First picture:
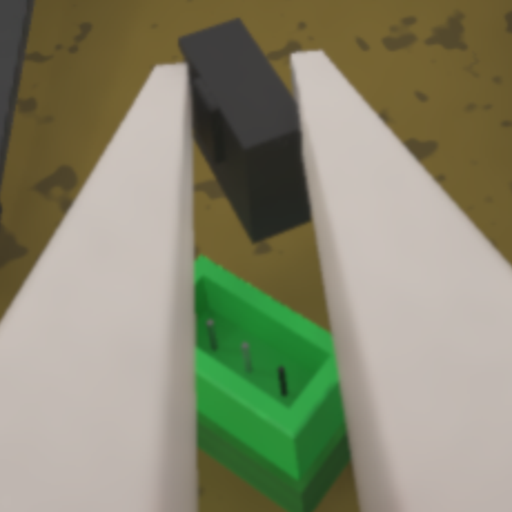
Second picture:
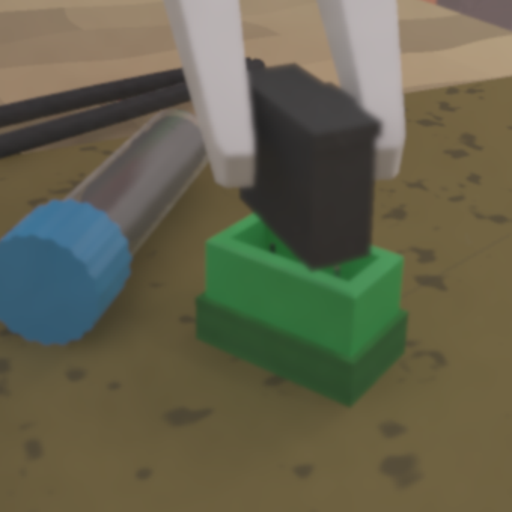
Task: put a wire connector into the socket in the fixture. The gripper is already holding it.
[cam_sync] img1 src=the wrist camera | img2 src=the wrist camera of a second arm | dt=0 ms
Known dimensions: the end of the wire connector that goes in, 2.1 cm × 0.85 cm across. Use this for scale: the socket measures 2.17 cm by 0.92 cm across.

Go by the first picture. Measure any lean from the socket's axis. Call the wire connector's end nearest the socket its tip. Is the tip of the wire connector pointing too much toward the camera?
Yes
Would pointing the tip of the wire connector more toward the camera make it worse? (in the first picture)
Yes
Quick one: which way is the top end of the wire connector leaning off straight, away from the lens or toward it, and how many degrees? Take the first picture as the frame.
Away from the lens, 1.8°
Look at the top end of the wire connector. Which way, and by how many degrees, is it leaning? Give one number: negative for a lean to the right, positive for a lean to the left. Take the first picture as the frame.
-1.7°
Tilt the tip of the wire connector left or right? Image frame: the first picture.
Right
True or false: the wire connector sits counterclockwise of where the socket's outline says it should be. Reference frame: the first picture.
False.
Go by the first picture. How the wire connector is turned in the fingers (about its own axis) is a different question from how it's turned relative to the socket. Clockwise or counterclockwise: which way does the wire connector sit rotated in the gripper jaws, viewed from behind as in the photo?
Counterclockwise
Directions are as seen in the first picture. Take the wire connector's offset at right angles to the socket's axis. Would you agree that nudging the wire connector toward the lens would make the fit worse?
No
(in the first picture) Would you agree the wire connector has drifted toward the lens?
No
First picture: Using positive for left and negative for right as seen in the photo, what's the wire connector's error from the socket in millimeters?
-3.8 mm
